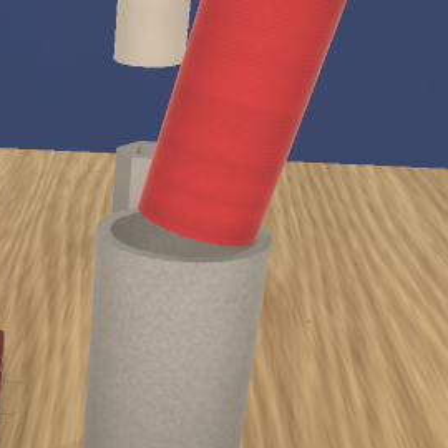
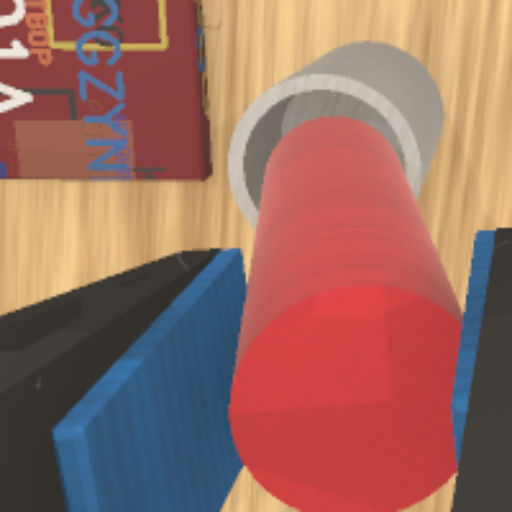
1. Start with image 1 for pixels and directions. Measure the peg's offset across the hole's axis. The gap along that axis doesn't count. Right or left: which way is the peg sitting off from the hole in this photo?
right
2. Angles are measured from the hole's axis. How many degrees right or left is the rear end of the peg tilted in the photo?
12° right.
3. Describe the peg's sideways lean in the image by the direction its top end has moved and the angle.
Right, 12°
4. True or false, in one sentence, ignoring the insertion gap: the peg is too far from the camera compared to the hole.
False, it is not too far from the camera.
